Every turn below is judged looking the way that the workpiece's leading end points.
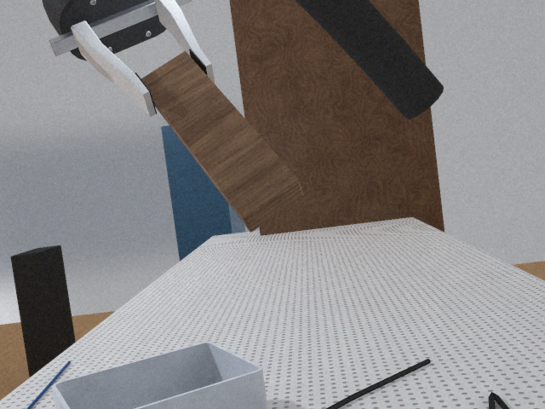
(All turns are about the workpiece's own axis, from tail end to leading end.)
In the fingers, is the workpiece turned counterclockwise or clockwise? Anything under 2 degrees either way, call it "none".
clockwise
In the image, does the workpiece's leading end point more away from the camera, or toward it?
toward
